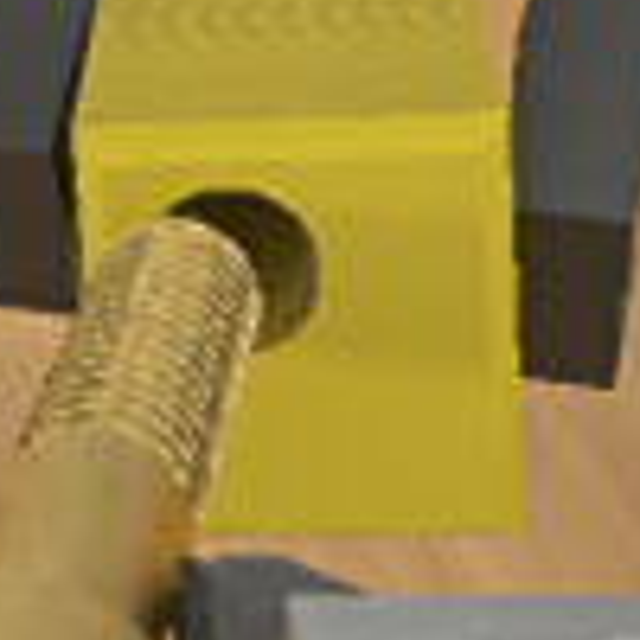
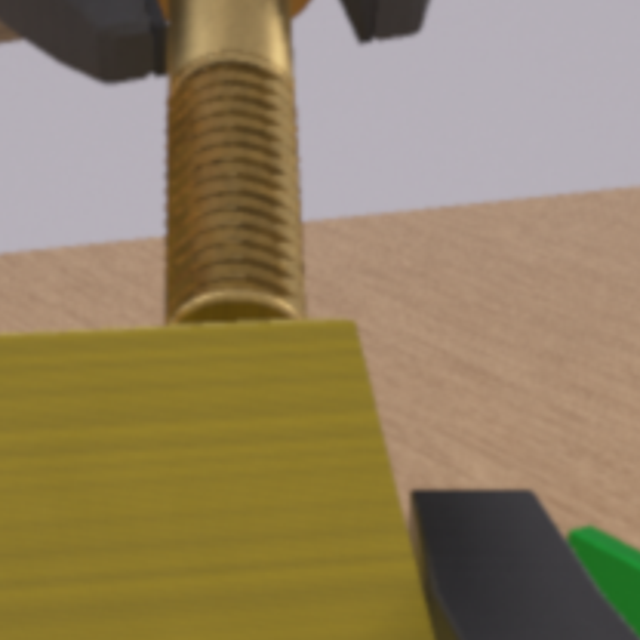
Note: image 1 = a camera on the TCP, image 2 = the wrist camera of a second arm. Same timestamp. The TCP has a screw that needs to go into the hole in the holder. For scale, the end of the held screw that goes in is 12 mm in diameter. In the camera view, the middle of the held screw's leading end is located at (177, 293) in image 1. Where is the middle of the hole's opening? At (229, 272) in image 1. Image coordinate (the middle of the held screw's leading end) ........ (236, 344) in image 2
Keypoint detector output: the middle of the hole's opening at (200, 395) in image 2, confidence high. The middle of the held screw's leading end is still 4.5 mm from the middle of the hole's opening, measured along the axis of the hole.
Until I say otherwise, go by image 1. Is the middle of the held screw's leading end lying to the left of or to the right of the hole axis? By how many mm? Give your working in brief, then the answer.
Tip at (177, 293), hole at (229, 272)
Gap along the axis ≈ 4.5 mm
Pushed straight in, it lands at (179, 264)
Its miss has a component of 49.8 px left
Scale that way ≈ 14.01 px/mm
Offset = 49.8 / 14.01 = 3.6 mm
Answer: left, 3.6 mm
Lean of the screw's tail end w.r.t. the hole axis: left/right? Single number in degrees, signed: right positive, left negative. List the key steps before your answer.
Tip at (177, 293)
30 mm back along its center line: (91, 531)
If it were straight, that would be at (159, 537)
The difference has a component of 68.9 px left
At about 17.63 px/mm, that's 68.9 / 17.63 = 3.9 mm
Its tail end leans asin(3.9 / 30) = 7° that way, so its tip points right
Answer: -7
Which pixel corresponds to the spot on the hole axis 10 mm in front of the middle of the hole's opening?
(227, 339)
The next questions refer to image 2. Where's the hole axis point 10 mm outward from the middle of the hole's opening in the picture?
(183, 301)
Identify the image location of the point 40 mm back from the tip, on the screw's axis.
(229, 21)
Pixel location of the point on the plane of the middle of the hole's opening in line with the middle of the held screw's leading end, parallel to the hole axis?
(244, 387)
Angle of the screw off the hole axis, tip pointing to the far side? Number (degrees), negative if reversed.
-1
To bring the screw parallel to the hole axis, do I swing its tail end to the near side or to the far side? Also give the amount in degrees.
near side, 1 deg
